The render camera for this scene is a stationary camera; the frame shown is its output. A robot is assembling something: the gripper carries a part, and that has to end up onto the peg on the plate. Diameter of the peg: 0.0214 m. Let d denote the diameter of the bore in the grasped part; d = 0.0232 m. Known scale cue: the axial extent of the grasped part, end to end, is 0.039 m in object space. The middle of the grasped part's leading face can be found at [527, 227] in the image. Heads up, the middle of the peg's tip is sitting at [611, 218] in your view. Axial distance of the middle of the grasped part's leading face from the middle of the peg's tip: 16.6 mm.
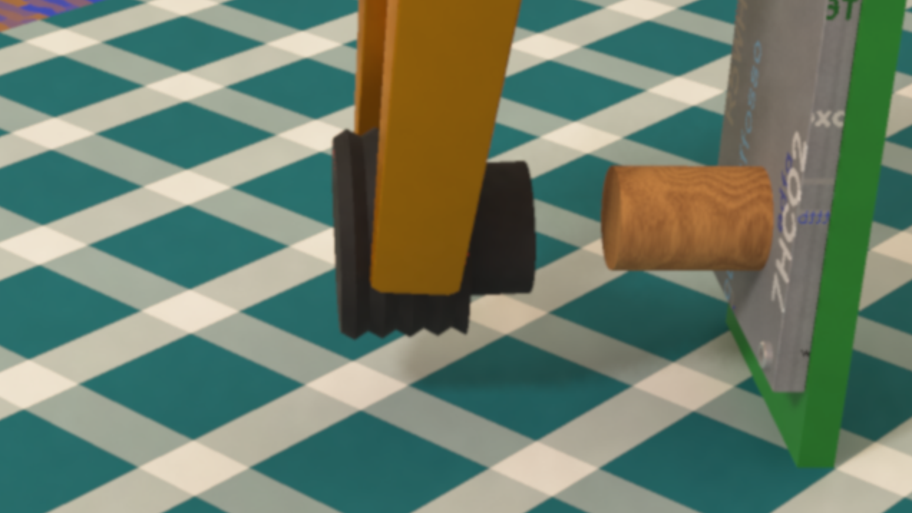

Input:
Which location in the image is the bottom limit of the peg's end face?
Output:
[610, 270]
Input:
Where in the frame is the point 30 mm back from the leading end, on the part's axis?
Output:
[381, 233]
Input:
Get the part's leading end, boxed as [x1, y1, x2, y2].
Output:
[519, 160, 536, 293]
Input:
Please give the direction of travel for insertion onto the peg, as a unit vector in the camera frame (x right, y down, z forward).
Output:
[1.00, 0.00, 0.05]
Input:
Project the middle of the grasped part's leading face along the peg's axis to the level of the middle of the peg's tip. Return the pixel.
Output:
[607, 227]
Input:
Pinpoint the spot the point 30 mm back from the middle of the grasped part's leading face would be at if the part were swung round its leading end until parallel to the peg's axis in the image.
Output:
[382, 226]
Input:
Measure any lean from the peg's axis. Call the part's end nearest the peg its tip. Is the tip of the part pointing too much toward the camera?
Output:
Yes
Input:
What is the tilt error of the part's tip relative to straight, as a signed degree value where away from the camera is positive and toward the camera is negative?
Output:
-3°
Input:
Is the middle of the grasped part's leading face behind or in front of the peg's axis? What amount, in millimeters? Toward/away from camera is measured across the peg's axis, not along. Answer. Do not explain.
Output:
Behind, 3.2 mm
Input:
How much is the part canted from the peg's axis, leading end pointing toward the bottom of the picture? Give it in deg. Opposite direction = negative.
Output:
-3
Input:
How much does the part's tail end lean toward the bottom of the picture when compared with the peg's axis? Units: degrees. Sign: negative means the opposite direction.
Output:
3
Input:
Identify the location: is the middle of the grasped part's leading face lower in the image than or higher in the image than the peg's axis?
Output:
Lower
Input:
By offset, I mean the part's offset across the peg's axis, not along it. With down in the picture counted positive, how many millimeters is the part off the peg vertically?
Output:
1.9 mm
